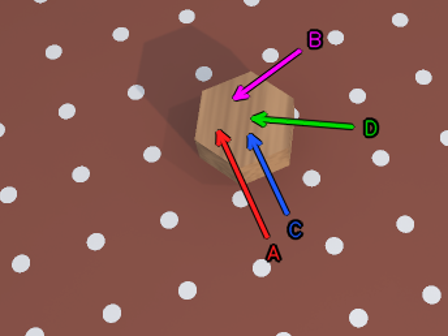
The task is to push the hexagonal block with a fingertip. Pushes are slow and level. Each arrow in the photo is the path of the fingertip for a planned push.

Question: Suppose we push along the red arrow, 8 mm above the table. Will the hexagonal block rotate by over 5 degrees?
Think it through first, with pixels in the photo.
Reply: The push goes from [266, 236] to [219, 132].
In the photo, it goes mostly up.
The center of mass is at [246, 128].
The push's line passes left of the center of mass.
Pushing up, left of the center of mass, turns it clockwise.
Answer: Yes
